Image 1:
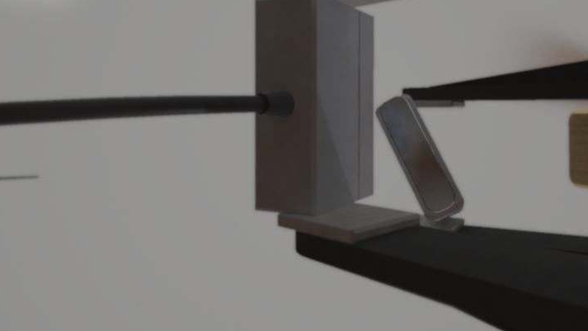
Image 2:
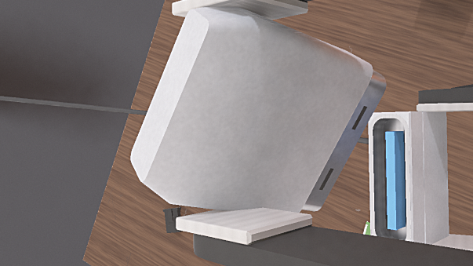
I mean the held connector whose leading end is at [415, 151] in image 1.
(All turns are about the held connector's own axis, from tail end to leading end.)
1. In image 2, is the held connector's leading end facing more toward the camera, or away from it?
Away
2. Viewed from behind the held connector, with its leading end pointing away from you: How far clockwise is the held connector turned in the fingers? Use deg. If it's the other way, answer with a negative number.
+28
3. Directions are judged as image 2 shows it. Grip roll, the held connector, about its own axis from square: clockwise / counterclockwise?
Clockwise
